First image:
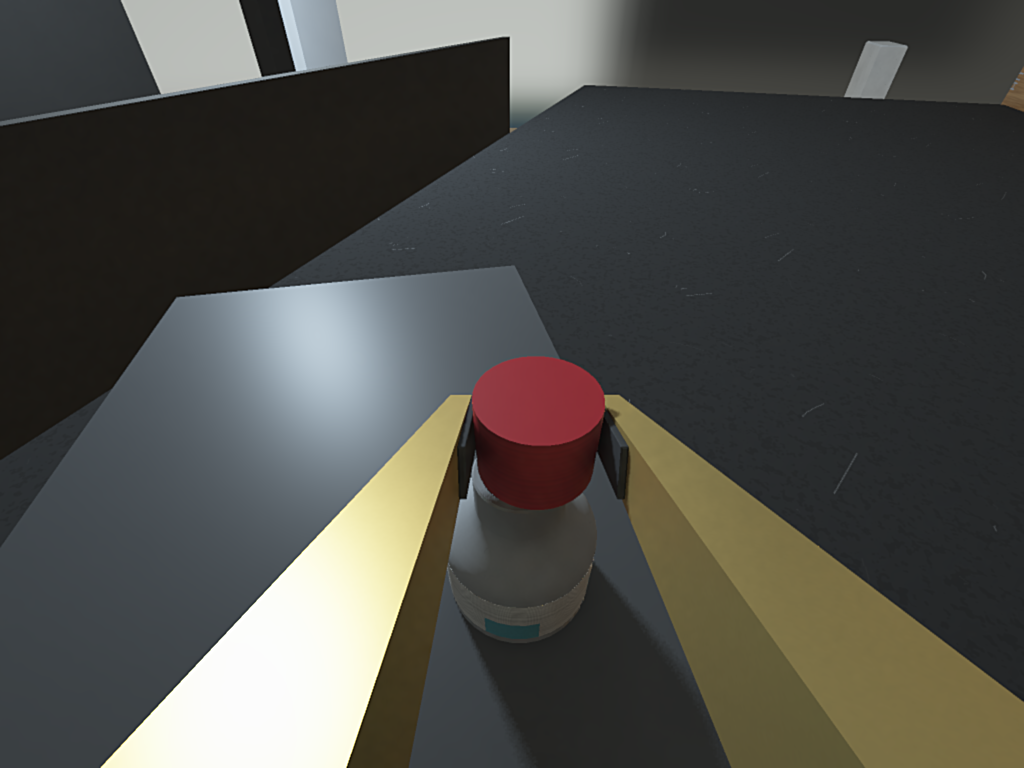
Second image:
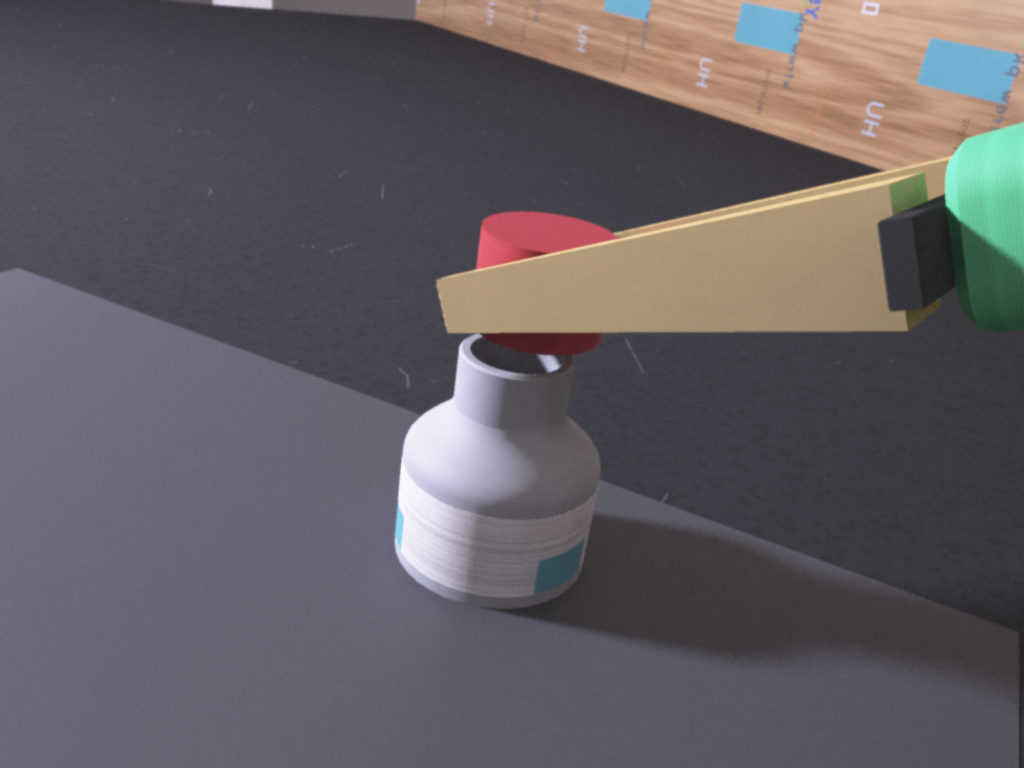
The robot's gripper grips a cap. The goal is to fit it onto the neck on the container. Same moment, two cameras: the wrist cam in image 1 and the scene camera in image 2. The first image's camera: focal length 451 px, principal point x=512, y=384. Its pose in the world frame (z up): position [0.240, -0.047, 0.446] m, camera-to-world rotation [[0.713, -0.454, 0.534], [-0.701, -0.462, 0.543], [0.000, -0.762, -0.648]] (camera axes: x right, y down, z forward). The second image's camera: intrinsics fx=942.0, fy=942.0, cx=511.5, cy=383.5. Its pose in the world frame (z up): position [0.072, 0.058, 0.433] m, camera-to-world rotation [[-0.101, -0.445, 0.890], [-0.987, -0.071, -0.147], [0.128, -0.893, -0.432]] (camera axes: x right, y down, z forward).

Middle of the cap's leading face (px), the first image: x=535, y=460
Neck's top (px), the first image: x=520, y=470
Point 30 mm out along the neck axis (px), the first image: x=521, y=403
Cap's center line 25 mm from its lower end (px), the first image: x=537, y=403
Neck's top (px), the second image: x=517, y=353
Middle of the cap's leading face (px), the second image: x=536, y=328
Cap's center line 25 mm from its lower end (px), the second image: x=549, y=241
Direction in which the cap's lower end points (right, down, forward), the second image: [-0.13, 0.89, 0.43]
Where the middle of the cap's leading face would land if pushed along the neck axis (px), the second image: x=532, y=351
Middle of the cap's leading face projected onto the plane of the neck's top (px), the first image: x=534, y=475
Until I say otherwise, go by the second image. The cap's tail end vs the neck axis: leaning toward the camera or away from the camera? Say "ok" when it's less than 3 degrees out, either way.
ok
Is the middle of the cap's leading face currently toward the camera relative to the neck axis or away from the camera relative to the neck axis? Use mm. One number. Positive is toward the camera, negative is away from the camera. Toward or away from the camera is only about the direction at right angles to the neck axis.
-2.5
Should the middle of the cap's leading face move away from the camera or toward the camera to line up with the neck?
Toward
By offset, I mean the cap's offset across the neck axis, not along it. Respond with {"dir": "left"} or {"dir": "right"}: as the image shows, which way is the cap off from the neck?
{"dir": "right"}
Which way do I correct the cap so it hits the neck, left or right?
left
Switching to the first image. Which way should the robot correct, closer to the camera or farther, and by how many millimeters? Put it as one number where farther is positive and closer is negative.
+1.8 mm
